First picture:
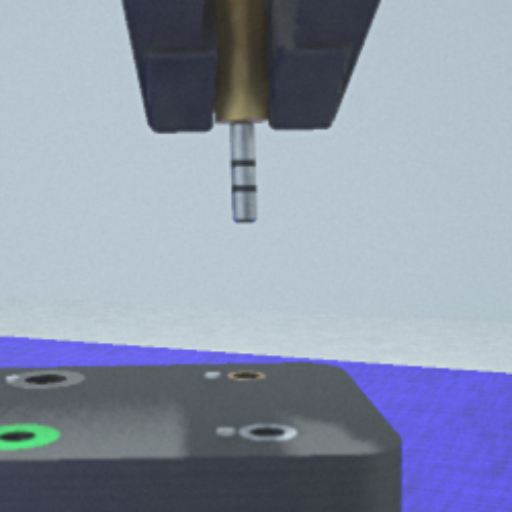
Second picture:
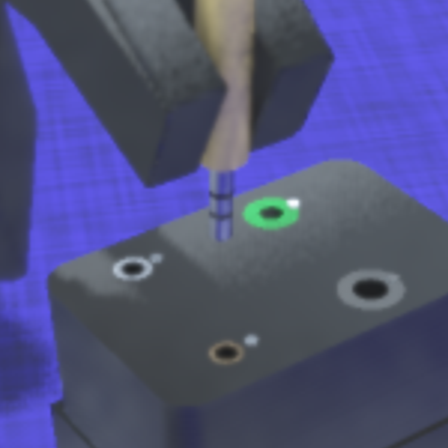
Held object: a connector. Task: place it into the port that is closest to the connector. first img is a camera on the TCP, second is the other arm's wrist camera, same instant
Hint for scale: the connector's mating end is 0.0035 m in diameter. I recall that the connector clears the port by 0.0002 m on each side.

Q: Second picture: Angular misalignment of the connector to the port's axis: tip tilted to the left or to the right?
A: left

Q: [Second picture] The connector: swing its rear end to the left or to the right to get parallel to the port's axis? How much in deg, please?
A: left, 3.1 degrees

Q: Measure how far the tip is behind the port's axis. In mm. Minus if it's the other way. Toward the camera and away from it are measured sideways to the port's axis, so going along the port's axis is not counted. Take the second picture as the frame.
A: 0

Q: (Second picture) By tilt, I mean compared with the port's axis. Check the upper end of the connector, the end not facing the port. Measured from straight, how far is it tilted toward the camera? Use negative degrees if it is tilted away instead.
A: 3.7°
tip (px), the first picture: x=244, y=222
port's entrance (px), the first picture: x=246, y=375
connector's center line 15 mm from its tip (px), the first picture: x=241, y=114
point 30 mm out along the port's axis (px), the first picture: x=244, y=162
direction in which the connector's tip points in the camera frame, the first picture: [0.03, 1.00, 0.03]
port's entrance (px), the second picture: x=226, y=353
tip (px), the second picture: x=220, y=236
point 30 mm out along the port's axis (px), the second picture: x=218, y=187
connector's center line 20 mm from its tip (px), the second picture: x=222, y=118
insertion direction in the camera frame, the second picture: [0.03, 0.74, 0.67]
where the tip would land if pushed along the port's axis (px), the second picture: x=226, y=352
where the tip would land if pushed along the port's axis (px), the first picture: x=246, y=375
